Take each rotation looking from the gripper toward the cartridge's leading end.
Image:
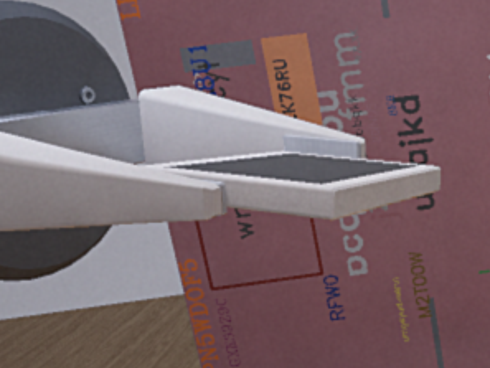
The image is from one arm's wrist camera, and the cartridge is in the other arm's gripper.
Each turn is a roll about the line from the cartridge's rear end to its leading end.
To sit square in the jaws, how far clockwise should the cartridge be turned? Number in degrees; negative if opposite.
6
